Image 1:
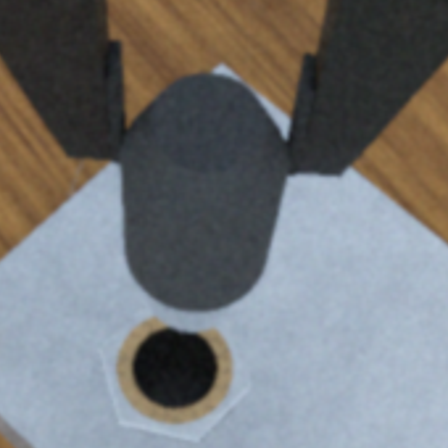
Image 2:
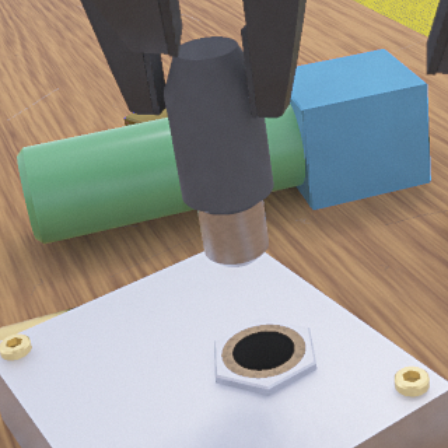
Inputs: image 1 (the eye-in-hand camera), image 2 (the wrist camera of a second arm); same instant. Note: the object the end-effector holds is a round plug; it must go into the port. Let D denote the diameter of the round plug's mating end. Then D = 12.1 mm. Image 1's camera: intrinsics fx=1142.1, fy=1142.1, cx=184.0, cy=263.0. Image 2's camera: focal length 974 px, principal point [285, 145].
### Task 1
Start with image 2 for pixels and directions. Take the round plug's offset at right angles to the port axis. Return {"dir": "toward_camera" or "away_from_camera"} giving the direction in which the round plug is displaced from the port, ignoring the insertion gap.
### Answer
{"dir": "toward_camera"}
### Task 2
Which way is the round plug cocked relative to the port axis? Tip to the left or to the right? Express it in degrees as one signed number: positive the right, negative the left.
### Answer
1
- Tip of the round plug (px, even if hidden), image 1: [191, 291]
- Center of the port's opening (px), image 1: [175, 367]
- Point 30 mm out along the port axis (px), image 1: [177, 287]
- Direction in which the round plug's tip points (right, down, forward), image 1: [-0.03, 0.40, 0.91]
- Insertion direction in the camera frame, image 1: [-0.02, 0.40, 0.92]
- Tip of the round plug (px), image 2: [238, 254]
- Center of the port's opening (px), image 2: [263, 350]
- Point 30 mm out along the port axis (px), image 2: [246, 220]
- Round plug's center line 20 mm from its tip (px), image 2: [223, 159]
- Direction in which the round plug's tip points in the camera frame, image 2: [0.11, 0.89, 0.44]
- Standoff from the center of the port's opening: 0.0238 m
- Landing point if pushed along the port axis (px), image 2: [252, 356]
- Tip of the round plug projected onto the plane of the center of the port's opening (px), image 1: [187, 353]
